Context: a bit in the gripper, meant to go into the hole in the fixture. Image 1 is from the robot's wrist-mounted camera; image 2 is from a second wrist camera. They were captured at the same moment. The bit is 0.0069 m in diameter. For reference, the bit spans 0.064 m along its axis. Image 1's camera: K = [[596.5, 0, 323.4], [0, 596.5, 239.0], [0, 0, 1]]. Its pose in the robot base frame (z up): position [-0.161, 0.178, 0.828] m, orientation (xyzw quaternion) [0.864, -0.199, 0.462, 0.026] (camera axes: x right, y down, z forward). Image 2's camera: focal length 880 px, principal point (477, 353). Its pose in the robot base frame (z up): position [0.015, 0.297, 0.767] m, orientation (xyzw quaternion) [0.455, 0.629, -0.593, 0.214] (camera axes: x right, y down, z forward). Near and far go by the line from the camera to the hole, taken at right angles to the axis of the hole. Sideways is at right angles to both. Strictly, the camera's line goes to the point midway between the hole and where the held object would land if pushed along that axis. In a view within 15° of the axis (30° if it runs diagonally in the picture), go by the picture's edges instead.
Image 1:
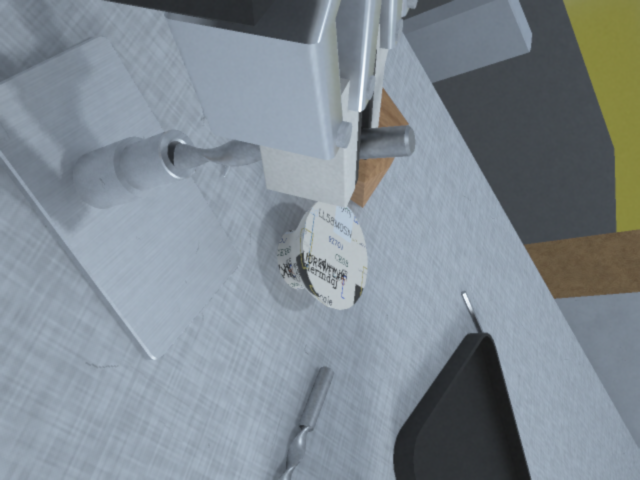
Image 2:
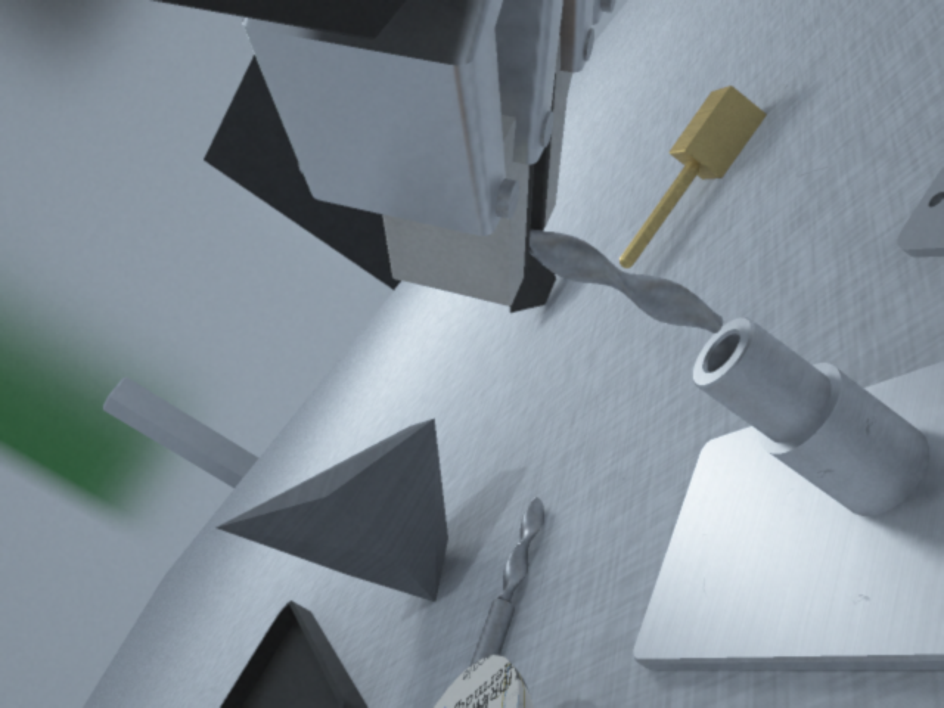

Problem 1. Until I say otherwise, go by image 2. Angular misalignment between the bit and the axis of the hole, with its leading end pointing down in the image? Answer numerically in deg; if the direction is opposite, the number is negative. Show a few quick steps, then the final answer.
Leading end at (716, 324)
30 mm back along its center line: (549, 248)
If it were straight, that would be at (572, 217)
The difference has a component of 38.6 px down in the image
At about 6.38 px/mm, that's 38.6 / 6.38 = 6.1 mm
Its back end leans asin(6.1 / 30) = 12° that way, so its leading end points up in the image
Answer: -12
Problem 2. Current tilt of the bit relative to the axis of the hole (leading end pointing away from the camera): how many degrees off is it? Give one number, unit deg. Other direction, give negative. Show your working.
If it were straight, the bit would be seen about 67° from end-on
It's seen about 74° from end-on
Its back end leans 74 - 67 = 7° farther from the camera, so its leading end points closer to the camera
Answer: -7
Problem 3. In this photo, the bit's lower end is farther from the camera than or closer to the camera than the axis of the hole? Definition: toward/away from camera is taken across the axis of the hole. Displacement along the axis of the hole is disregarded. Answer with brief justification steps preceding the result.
Image 2: leading end at (716, 324), hole at (721, 351)
Image 1: leading end at (177, 156), hole at (179, 154)
Let g be the gap along the axis, d the offset away from image 2's camera, and s the offset downward in image 2
s ≈ -3.1 mm
In image 2 it looks 3.2 mm out along the axis: 0.91 g + 0.41 d = 3.2
In image 1 it looks 0.5 mm across the axis (down is positive): 0.91 d + 0.42 s = 0.5
Solving: g = 2.6 mm, d = 2.0 mm
Answer: farther
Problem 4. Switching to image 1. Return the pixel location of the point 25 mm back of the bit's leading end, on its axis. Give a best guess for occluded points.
(258, 151)
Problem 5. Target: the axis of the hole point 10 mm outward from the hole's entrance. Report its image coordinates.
(205, 145)
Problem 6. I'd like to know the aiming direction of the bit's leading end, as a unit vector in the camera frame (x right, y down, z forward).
[-0.91, 0.00, 0.41]
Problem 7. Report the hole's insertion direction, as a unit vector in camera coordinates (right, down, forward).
[-0.81, 0.14, 0.57]
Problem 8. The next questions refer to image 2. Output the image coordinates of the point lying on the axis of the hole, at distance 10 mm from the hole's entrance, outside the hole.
(674, 316)
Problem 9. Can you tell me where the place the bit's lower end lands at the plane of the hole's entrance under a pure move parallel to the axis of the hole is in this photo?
(728, 333)
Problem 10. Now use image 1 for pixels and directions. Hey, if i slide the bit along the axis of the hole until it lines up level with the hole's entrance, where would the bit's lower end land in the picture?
(171, 158)
